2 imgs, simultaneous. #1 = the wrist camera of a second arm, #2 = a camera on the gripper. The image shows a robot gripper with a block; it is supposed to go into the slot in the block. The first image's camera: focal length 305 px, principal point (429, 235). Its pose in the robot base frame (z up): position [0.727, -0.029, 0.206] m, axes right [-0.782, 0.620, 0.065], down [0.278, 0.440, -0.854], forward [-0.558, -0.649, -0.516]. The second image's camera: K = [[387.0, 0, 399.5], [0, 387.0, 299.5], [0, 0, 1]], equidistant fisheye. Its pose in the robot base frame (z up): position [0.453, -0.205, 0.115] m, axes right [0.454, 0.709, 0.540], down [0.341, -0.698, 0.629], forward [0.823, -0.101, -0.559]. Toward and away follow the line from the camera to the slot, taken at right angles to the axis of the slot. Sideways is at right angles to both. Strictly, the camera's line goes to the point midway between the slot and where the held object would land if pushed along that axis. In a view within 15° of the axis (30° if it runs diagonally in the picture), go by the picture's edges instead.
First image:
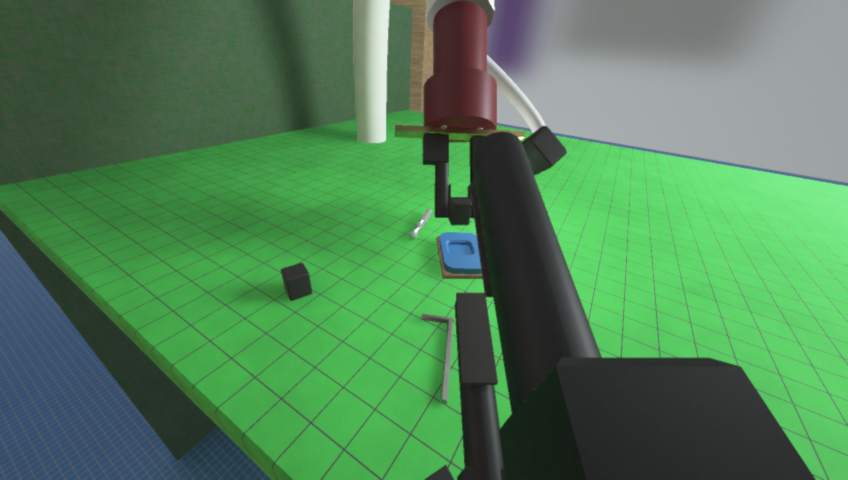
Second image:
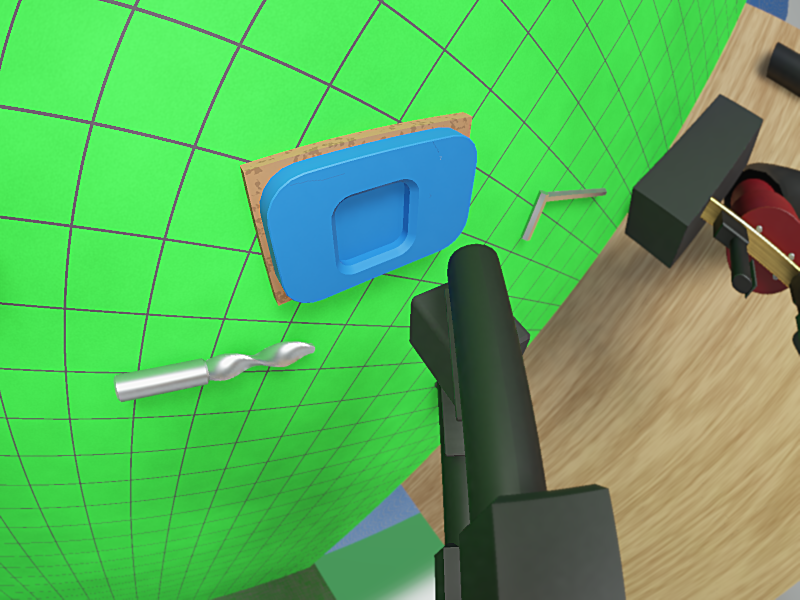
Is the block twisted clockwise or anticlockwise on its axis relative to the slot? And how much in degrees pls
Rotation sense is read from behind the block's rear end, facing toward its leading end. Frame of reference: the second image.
Anticlockwise, 2°
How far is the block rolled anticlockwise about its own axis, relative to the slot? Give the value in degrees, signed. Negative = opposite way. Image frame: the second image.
2
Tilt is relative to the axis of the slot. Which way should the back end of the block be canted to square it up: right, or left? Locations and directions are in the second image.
It should be canted right.
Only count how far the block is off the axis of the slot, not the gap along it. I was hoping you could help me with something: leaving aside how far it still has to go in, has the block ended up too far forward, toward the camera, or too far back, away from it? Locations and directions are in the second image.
back
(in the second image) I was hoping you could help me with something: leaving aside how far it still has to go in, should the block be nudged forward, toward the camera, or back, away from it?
forward
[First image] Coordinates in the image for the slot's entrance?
(460, 247)
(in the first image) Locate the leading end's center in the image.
(458, 221)
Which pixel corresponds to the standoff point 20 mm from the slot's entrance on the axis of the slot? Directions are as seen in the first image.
(462, 230)
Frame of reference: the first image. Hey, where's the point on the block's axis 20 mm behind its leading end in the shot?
(460, 202)
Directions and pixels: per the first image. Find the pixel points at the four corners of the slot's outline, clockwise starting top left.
(447, 240), (469, 241), (473, 253), (449, 253)
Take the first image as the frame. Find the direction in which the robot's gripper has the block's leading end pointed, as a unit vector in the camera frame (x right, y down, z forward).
[-0.05, 0.88, 0.47]
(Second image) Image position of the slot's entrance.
(377, 228)
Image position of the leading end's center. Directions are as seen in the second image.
(439, 307)
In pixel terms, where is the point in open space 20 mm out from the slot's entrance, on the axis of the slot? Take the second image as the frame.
(417, 269)
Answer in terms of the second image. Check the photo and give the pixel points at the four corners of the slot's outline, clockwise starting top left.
(336, 205), (414, 181), (410, 246), (343, 273)
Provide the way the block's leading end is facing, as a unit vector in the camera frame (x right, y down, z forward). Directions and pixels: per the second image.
[-0.49, -0.66, 0.58]
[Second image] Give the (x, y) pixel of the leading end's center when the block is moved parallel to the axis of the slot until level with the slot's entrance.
(378, 242)
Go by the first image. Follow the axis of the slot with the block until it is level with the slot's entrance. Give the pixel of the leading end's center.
(455, 247)
